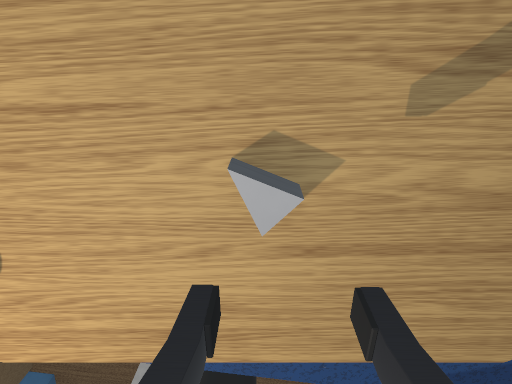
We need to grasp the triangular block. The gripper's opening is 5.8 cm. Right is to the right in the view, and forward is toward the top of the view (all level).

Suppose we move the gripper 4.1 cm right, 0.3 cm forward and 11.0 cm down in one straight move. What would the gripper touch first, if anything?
The triangular block

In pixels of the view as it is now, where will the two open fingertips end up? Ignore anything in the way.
(291, 196) and (365, 197)

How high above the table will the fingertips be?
-0.6 cm

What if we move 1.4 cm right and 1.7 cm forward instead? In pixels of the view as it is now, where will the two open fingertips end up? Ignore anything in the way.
(251, 269) and (391, 271)

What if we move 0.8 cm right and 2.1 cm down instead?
(241, 269) and (355, 271)
